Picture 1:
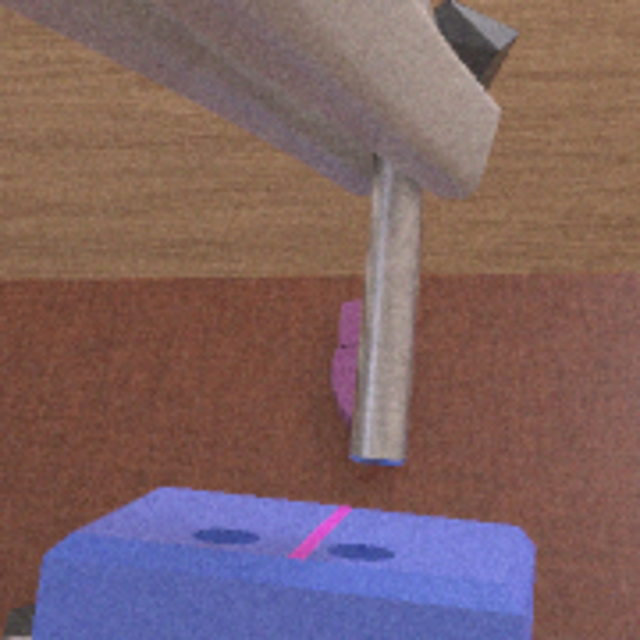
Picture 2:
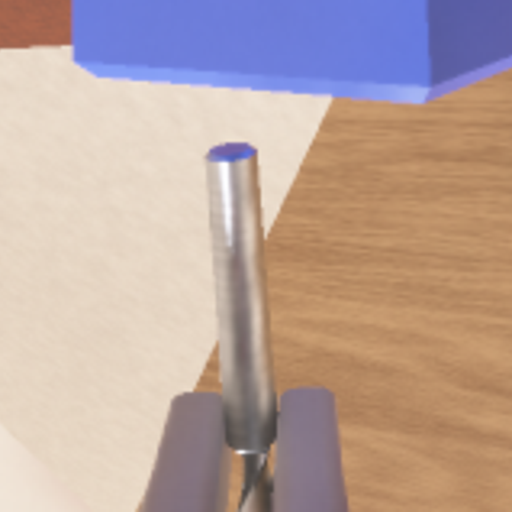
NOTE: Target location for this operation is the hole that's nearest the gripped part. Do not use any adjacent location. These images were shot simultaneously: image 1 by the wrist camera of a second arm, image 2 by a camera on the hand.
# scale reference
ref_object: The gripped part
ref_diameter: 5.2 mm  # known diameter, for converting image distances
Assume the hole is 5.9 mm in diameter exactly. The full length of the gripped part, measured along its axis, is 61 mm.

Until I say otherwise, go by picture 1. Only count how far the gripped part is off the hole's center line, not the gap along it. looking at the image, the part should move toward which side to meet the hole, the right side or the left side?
the left side
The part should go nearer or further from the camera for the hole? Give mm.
Nearer, 1.0 mm.
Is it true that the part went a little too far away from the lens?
Yes
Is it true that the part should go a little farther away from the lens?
No
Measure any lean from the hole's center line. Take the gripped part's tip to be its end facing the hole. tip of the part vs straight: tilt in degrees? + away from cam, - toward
-4°
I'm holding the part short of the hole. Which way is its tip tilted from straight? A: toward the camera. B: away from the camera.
A
